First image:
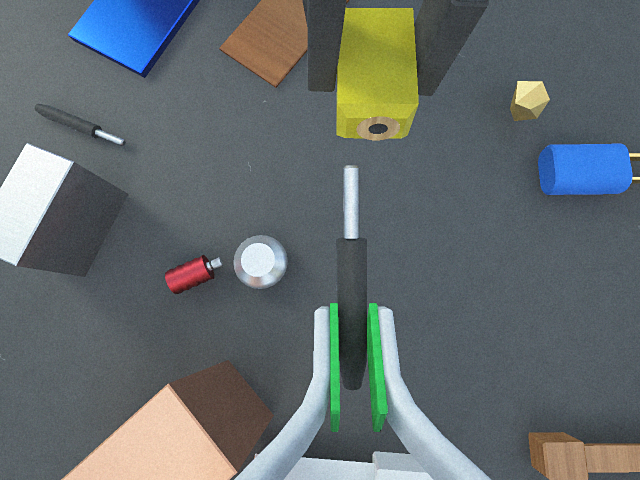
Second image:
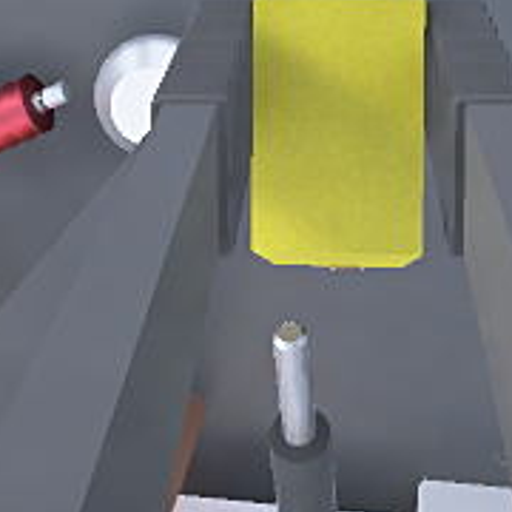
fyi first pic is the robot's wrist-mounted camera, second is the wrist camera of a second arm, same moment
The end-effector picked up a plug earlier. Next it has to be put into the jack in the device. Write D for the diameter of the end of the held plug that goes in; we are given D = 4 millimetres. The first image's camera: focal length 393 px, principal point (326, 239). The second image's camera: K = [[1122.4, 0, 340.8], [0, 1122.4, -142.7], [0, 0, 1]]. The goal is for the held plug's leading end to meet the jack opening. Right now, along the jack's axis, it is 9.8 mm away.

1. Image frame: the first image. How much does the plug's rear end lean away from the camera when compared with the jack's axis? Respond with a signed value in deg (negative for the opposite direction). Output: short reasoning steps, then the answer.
If it were straight, the plug would be seen about 63° from end-on
It's seen about 90° from end-on
Its rear end leans 90 - 63 = 27° further from the camera, so its leading end points nearer to the camera
Answer: 27
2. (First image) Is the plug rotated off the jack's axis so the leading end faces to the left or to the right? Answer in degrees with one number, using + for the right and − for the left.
1
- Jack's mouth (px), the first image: (378, 128)
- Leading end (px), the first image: (351, 165)
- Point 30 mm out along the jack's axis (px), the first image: (380, 247)
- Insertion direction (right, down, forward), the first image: [0.02, -0.96, 0.28]
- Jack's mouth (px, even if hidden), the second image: (347, 251)
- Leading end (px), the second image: (289, 332)
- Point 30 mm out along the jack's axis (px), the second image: (345, 510)
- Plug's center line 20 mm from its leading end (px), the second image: (300, 444)
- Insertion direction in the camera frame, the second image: [0.01, -1.00, -0.01]
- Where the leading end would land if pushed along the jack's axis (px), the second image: (290, 248)
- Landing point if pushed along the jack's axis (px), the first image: (351, 129)
